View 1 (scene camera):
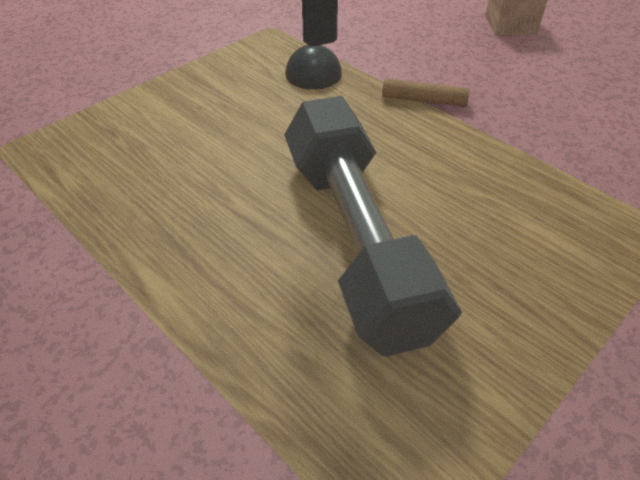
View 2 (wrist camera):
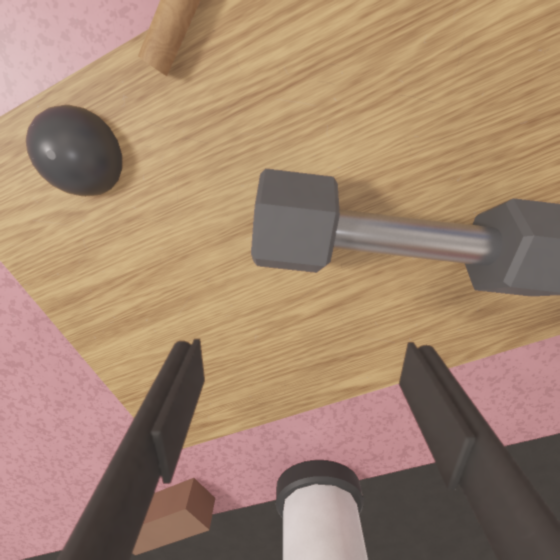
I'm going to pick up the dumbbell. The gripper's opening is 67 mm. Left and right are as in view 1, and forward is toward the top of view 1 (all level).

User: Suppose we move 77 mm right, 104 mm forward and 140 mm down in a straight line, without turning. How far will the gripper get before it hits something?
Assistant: About 176 mm
